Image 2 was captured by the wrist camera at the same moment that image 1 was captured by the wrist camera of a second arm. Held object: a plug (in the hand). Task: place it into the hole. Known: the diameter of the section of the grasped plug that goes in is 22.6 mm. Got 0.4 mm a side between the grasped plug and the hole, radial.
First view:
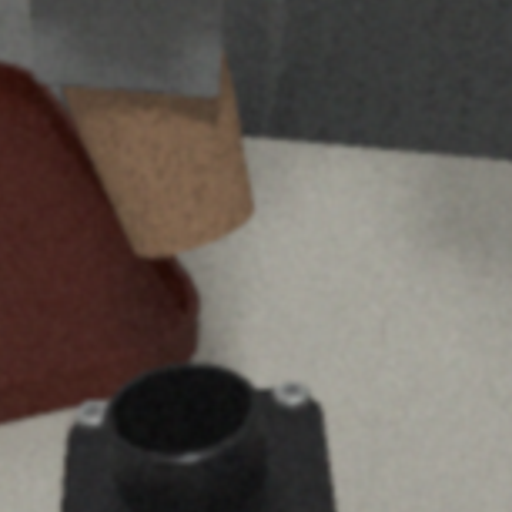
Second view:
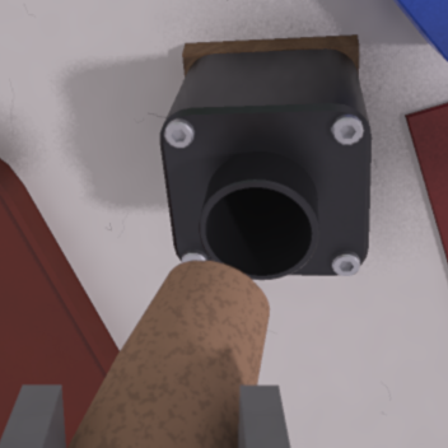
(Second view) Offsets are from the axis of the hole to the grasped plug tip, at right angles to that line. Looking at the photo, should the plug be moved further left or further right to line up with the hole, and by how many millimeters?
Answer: Further right, 6 mm
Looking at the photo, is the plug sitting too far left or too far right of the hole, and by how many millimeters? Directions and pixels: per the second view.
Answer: Too far left, 6 mm
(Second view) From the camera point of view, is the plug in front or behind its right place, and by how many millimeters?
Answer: In front, 5 mm
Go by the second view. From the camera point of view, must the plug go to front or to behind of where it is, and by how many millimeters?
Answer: To behind, 5 mm
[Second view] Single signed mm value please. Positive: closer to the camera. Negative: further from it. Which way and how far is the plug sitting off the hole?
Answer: 5
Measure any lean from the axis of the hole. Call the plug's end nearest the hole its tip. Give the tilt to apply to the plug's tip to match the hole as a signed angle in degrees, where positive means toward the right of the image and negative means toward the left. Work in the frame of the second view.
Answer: -10°
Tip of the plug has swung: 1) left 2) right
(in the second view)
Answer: 2
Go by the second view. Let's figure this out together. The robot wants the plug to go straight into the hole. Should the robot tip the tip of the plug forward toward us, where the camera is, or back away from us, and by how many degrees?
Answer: Back away from us, 13 degrees.
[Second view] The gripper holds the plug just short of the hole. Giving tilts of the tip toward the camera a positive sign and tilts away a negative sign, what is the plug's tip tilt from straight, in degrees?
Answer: +13°
